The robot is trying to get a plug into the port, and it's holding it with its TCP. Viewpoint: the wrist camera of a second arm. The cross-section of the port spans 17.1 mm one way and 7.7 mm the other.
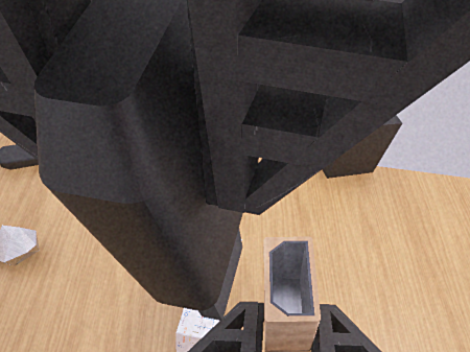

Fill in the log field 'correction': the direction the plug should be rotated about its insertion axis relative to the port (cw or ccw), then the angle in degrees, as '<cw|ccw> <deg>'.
ccw 13.1

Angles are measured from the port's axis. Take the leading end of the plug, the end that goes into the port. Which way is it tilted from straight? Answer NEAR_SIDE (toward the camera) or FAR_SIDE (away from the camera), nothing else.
FAR_SIDE

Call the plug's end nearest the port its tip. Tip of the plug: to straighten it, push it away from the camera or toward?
Toward

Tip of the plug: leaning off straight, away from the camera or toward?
Away

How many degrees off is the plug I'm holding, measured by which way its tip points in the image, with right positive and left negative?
2.2°

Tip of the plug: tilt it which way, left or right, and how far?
2.2° to the left

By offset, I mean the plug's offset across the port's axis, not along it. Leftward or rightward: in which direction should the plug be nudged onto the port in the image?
Rightward

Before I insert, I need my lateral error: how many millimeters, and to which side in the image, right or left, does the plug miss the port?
15 mm, left

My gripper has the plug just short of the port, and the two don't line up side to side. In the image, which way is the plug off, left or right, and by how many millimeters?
Left, 15 mm

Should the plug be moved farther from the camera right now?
Yes

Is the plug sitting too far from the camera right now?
No
